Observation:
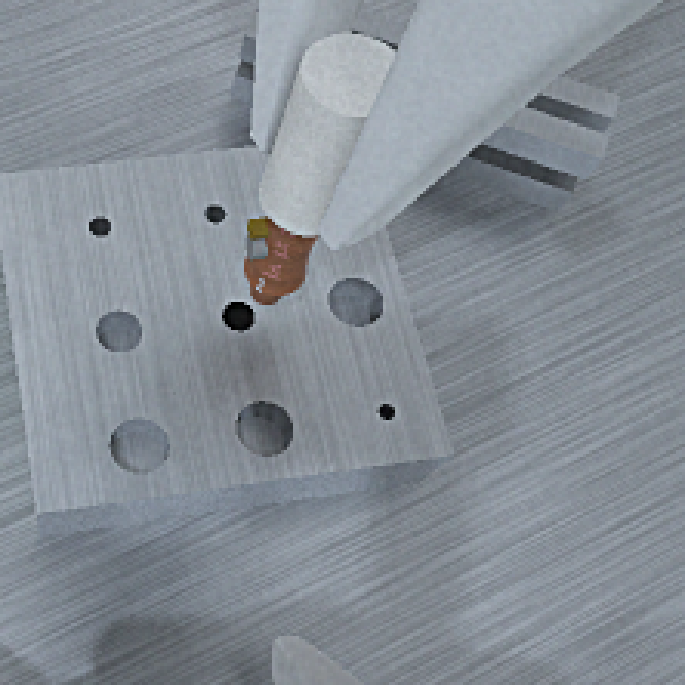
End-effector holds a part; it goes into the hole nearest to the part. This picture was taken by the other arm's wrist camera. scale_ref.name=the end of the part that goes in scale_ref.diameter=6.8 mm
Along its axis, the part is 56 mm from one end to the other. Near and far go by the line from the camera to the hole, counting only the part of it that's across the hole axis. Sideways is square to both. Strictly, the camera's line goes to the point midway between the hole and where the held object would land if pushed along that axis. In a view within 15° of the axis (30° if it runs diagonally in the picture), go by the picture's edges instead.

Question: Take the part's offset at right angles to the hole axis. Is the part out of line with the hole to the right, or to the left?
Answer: right

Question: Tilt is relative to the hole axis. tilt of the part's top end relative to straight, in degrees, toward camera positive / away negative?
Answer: -2°

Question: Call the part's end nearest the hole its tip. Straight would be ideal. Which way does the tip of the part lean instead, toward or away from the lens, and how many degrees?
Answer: Toward the lens, 2°

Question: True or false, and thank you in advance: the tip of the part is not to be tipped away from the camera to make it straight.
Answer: False
